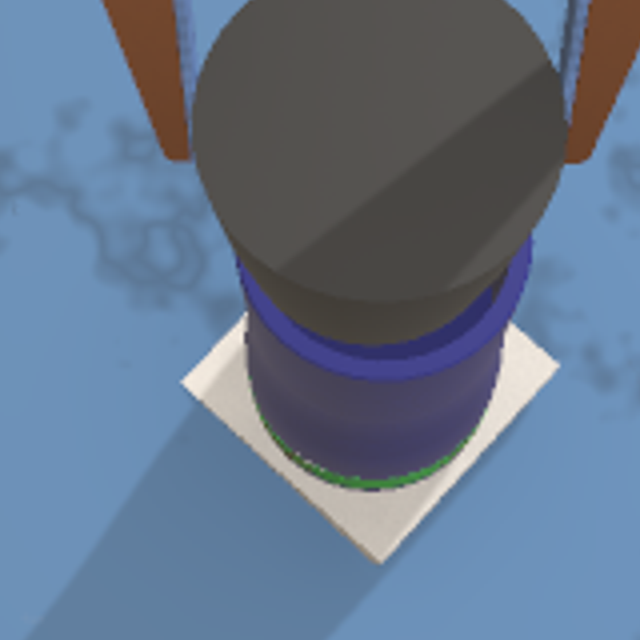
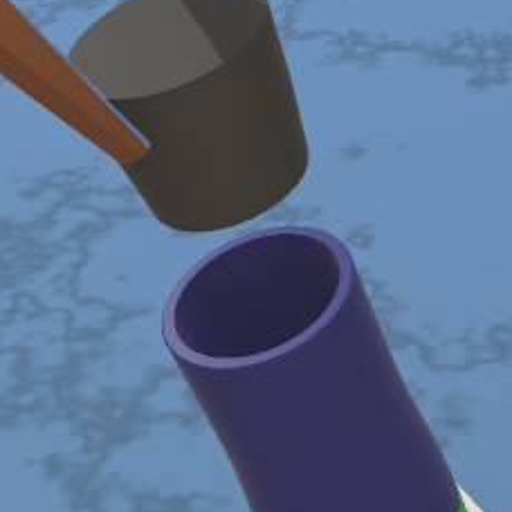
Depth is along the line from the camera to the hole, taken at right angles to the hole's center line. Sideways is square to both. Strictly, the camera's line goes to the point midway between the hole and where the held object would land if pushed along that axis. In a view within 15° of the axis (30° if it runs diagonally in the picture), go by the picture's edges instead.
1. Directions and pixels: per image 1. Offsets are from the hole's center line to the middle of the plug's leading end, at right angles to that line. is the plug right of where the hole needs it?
no
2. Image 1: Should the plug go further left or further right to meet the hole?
right
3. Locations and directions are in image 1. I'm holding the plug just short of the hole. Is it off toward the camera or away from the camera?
It's off toward the camera.
